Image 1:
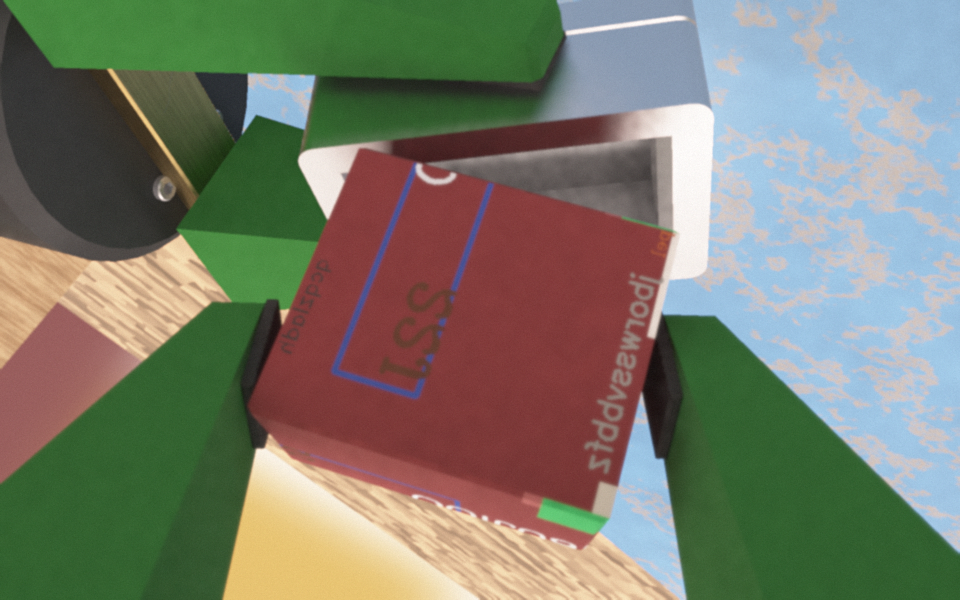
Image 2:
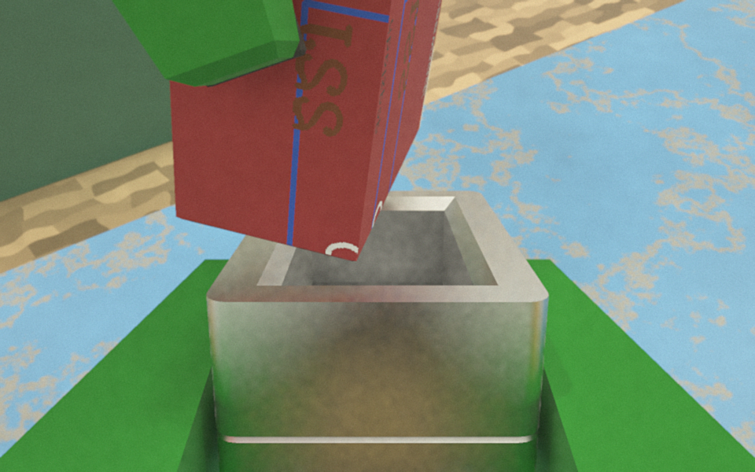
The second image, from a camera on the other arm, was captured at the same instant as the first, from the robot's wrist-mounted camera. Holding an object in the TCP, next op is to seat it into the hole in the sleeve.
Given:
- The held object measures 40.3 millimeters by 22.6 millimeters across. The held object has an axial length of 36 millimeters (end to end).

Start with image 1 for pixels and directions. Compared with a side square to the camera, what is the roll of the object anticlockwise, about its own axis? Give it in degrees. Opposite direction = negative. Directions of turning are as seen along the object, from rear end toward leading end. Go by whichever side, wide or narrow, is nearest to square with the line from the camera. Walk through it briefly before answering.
Across its leading end, its midline runs from (375, 191) to (658, 269)
Square to the camera, that would run from (374, 183) to (654, 276)
So it's rolled about 7° anticlockwise
=> 7
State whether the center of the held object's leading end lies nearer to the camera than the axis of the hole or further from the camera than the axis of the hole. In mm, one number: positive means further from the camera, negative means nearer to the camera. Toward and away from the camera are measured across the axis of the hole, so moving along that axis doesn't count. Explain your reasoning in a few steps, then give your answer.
Image 1: leading end at (514, 229), hole at (516, 219)
Image 2: leading end at (316, 168), hole at (377, 231)
Let g be the gap along the axis, d the offset away from image 1's camera, and s the offset to the right in image 1
s ≈ -0.3 mm
In image 1 it looks 1.4 mm out along the axis: 0.77 g + 0.64 d = 1.4
In image 2 it looks -8.7 mm across the axis (right is positive): 0.99 d + 0.16 s = -8.7
Solving: g = 9.1 mm, d = -8.7 mm
=> -8.7
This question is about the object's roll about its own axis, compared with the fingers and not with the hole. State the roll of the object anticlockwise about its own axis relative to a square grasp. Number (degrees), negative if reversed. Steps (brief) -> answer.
Across its leading end, its midline runs from (375, 191) to (658, 269)
Square in the fingers, that would run from (374, 189) to (657, 271)
So it's rolled about 2° anticlockwise
=> 2
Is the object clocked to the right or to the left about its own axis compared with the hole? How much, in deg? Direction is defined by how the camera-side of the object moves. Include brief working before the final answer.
Across its leading end, its midline runs from (375, 191) to (658, 269)
Matched to the hole, that would run from (381, 208) to (661, 254)
So it's rolled about 13° to the right
=> Right, 13°
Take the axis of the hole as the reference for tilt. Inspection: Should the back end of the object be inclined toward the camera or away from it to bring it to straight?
The back end should be inclined 10° toward the camera.
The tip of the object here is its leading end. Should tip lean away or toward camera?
away
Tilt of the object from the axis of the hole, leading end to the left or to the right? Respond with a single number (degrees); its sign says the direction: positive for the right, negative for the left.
16
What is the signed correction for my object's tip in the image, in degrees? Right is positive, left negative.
-16°
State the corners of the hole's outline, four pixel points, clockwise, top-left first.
(358, 181), (657, 147), (660, 253), (401, 277)
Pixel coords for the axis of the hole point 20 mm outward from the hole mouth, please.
(516, 335)
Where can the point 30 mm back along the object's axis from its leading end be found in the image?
(443, 442)
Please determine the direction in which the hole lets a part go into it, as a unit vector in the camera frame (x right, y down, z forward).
[0.03, -0.83, 0.56]
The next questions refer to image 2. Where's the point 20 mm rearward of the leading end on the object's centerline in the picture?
(328, 29)
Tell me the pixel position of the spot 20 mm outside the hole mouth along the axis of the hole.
(377, 90)
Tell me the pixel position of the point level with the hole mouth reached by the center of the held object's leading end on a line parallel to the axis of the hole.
(318, 229)
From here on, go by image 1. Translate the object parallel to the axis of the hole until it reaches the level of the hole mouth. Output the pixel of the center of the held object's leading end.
(514, 179)
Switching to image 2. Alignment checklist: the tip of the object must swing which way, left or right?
right
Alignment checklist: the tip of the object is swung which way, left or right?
left
